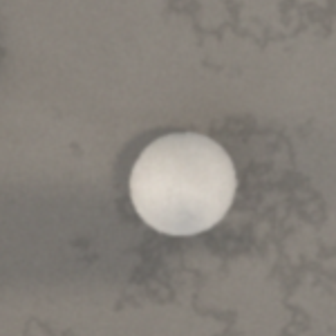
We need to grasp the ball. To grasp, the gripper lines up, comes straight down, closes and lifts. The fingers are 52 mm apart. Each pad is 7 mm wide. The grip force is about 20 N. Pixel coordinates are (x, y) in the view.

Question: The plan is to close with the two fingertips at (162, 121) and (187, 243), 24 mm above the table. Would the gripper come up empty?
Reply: No.
